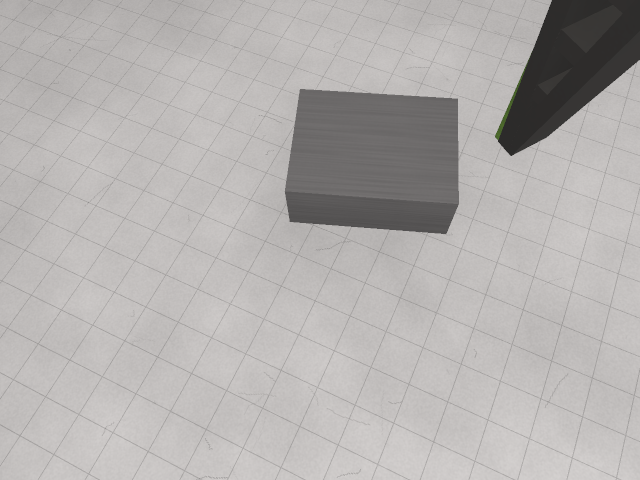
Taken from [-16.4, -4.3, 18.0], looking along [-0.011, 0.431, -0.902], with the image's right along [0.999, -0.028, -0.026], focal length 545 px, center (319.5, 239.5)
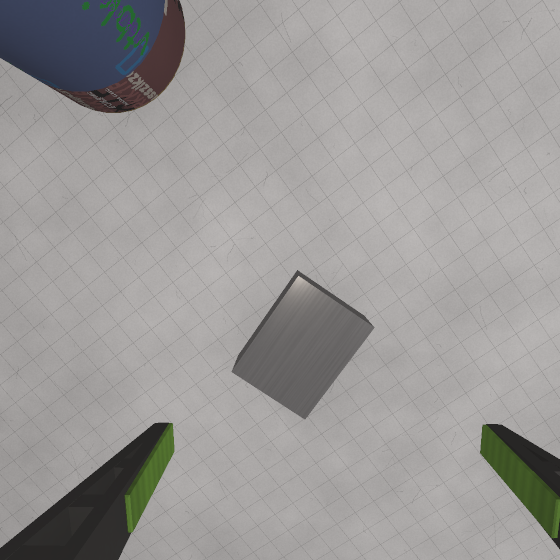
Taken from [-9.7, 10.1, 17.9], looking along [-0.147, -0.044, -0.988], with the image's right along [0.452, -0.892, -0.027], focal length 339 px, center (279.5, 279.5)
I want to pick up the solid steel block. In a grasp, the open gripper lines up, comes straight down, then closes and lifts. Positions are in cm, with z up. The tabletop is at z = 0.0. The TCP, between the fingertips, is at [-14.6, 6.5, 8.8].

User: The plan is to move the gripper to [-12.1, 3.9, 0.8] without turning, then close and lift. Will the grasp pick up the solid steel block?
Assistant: No

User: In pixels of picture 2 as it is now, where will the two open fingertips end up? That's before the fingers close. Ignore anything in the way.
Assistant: [289, 325] and [461, 325]
